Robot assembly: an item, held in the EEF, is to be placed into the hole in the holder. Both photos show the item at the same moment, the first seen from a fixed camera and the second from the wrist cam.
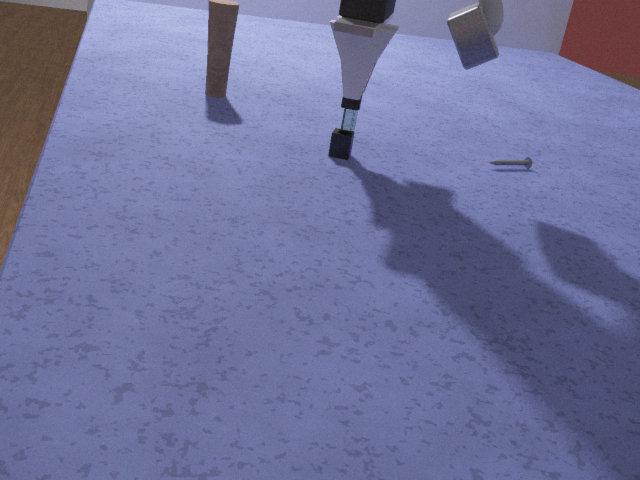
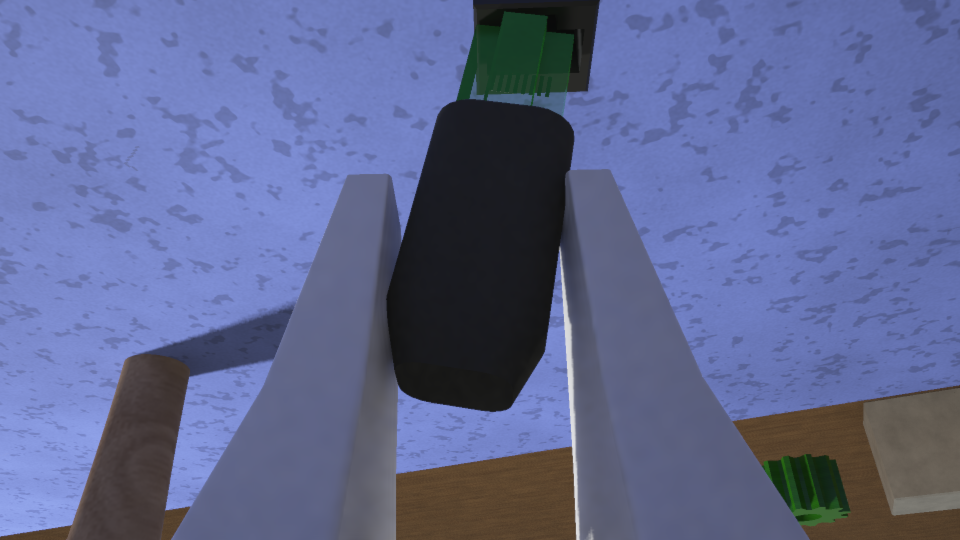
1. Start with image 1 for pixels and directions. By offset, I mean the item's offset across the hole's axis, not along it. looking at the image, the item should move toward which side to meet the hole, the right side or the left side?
the left side
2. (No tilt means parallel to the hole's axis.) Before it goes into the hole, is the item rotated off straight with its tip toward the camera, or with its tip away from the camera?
It's rotated with its tip toward the camera.
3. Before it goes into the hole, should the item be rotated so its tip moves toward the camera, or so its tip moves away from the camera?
It should be rotated so its tip moves away from the camera.
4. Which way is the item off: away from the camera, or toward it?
away
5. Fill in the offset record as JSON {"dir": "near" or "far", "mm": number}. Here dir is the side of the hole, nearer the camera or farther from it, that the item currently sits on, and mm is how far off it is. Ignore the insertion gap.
{"dir": "far", "mm": 1}
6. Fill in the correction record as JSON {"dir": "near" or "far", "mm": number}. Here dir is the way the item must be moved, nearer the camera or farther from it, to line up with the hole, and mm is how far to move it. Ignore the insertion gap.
{"dir": "near", "mm": 1}
